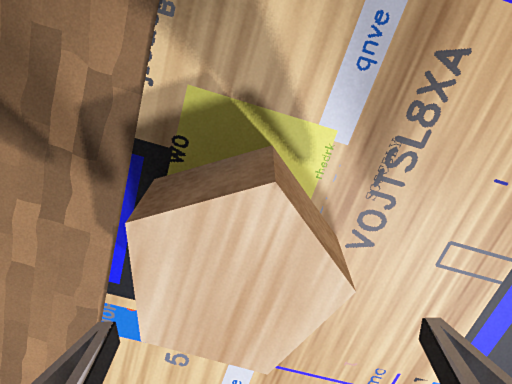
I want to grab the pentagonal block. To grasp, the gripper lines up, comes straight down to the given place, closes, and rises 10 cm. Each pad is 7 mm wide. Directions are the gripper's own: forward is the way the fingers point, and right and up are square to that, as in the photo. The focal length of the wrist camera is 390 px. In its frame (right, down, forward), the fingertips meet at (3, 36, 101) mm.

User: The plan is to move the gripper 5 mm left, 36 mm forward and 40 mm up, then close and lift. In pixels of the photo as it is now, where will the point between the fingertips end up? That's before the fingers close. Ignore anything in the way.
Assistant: (247, 141)

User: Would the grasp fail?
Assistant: Yes

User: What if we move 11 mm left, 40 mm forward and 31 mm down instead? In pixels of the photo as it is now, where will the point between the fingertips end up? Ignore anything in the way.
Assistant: (239, 317)

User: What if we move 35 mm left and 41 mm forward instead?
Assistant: (166, 247)

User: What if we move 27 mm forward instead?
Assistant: (266, 268)

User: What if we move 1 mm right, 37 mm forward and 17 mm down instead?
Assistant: (268, 291)
